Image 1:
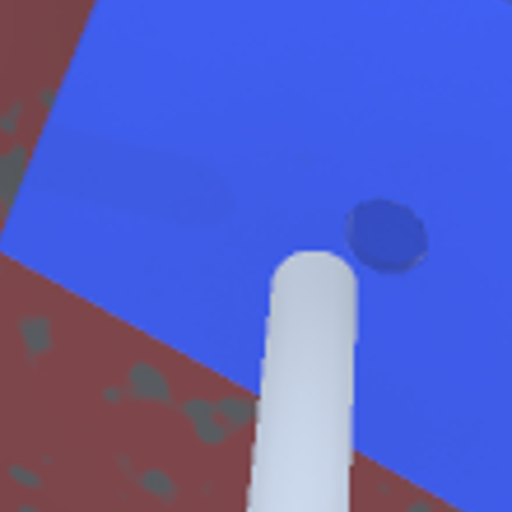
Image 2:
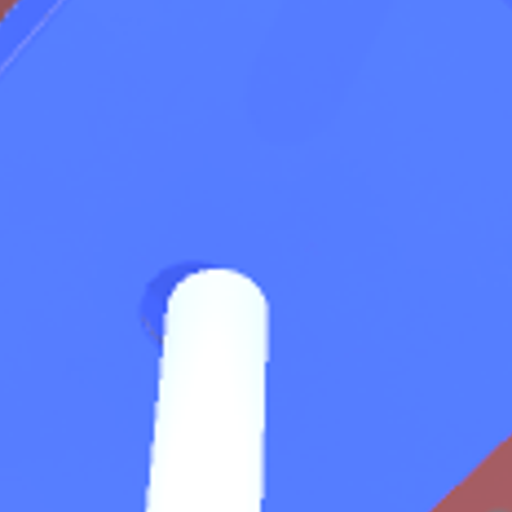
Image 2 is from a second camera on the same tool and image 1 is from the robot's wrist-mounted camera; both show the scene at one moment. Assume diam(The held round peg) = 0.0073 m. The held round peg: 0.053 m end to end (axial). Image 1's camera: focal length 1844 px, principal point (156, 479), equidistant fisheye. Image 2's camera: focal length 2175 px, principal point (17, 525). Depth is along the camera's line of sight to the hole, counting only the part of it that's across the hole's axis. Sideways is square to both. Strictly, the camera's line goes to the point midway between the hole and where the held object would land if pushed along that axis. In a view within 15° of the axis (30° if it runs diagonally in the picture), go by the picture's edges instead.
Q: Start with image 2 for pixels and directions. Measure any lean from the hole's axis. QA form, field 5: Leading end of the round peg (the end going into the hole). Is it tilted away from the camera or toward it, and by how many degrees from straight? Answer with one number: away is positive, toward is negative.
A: -12°

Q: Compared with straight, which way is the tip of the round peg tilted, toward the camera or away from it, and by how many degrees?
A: Toward the camera, 12°

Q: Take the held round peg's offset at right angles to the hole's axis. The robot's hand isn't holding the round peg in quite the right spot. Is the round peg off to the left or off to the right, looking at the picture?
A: It's off to the right.

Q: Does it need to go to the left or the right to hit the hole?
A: left

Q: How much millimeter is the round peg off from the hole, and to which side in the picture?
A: 1.9 mm to the right

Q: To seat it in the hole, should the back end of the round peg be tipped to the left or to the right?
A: right

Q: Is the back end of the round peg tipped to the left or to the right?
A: left

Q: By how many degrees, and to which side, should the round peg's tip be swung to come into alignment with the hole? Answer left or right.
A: 6 degrees, left

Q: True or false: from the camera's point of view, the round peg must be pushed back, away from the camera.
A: True

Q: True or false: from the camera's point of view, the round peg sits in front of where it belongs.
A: True
